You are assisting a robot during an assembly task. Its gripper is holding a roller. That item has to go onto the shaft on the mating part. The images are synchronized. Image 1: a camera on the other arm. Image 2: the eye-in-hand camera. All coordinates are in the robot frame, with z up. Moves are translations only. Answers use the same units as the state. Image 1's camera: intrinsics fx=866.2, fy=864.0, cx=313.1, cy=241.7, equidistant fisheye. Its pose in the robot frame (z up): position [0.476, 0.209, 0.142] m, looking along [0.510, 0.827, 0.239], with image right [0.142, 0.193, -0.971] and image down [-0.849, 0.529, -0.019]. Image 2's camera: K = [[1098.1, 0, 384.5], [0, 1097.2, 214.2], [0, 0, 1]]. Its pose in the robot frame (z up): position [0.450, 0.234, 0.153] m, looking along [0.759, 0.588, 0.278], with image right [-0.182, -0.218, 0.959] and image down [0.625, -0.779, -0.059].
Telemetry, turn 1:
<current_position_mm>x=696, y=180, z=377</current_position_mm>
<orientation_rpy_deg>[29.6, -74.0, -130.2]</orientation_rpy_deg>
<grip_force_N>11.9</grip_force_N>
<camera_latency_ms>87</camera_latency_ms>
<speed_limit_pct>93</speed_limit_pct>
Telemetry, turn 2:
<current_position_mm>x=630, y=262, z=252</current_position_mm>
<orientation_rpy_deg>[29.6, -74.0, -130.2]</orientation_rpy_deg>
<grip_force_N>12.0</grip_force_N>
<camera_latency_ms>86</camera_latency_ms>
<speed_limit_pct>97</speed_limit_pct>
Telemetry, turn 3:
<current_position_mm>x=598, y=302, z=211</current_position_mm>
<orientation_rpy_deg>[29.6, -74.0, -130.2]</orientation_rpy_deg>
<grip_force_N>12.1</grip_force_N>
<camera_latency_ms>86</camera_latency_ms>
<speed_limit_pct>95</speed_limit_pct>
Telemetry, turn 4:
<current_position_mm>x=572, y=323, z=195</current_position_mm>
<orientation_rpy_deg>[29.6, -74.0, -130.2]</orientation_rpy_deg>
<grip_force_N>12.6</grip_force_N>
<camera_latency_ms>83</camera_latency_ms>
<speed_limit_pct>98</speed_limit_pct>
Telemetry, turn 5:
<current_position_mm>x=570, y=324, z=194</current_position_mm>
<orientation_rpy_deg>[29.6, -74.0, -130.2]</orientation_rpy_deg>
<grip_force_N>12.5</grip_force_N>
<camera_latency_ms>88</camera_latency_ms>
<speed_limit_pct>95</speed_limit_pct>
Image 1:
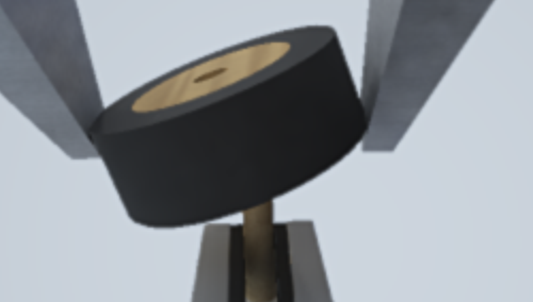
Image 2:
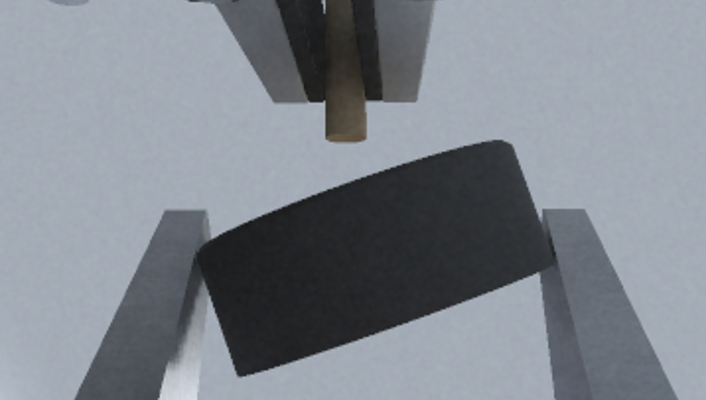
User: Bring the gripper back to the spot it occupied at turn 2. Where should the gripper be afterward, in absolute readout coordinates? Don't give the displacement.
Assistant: x=630, y=262, z=252
